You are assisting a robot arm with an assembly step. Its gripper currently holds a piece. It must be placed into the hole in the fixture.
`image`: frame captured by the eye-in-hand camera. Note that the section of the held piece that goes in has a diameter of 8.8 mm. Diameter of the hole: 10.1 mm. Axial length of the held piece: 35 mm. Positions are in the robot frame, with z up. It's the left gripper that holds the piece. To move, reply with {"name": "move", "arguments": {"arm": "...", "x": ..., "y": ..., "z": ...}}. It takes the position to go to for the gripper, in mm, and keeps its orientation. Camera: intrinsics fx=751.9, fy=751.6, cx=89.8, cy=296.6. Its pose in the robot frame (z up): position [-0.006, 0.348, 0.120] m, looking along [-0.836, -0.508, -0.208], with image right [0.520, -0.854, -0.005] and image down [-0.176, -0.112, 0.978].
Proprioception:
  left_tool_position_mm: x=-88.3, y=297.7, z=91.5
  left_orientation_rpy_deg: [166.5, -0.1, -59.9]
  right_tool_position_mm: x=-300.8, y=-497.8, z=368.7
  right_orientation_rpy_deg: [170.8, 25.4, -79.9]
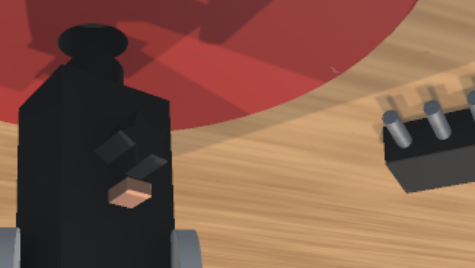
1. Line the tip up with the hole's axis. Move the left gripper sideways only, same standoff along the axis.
{"name": "move", "arguments": {"arm": "left", "x": -86.5, "y": 298.8, "z": 91.5}}
